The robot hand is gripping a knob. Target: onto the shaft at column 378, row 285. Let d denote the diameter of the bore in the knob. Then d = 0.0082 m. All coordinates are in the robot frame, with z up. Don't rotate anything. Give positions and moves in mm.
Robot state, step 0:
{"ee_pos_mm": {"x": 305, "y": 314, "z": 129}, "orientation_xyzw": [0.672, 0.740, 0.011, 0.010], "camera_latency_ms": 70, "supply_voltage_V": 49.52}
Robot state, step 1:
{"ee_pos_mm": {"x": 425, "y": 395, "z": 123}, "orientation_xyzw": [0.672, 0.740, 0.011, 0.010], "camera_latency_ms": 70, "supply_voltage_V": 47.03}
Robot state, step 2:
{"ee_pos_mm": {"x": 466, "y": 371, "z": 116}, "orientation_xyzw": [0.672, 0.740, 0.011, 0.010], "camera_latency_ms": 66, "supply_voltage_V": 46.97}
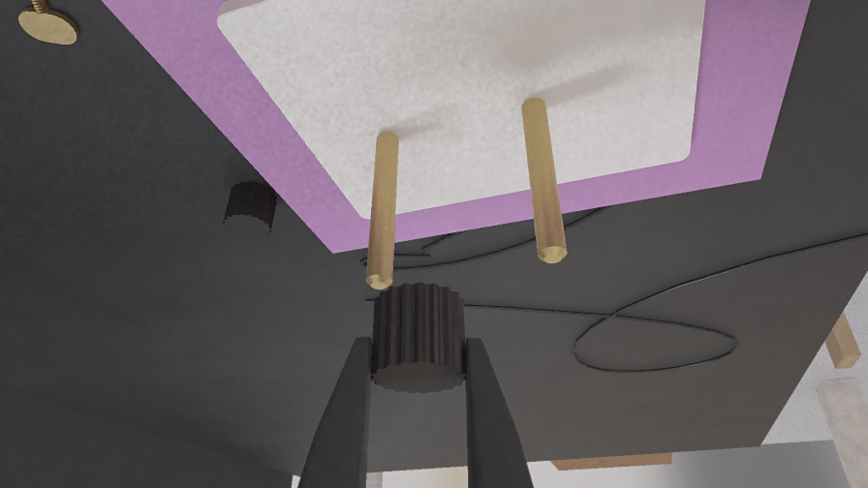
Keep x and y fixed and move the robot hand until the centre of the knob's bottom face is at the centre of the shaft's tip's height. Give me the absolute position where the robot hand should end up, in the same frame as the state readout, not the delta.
{"x": 466, "y": 371, "z": 100}
